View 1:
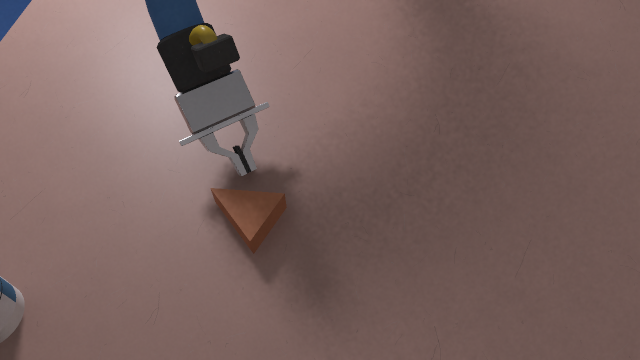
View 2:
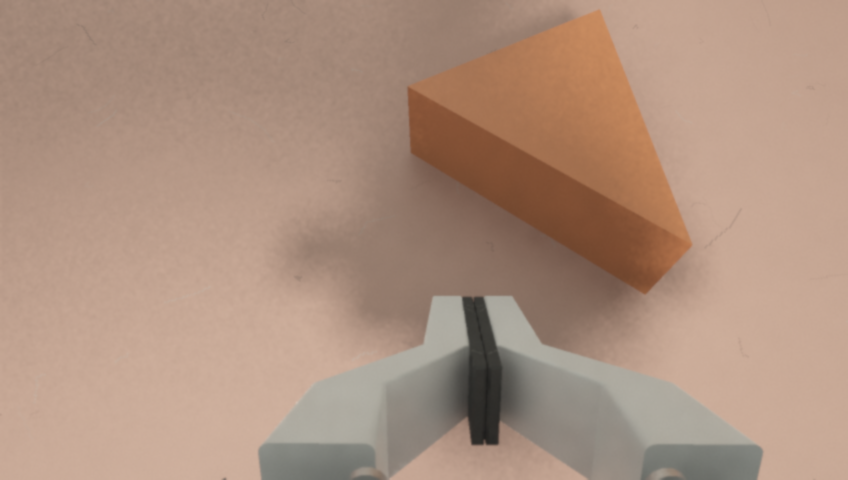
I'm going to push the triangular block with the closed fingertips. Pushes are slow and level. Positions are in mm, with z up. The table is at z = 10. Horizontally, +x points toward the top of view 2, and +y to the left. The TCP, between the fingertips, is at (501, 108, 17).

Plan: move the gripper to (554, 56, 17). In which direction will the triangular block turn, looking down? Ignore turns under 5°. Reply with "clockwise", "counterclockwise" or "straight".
counterclockwise

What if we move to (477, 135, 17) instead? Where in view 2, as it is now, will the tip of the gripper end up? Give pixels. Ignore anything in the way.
(346, 441)

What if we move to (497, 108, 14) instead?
(469, 348)

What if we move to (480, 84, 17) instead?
(590, 422)

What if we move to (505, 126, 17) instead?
(392, 312)
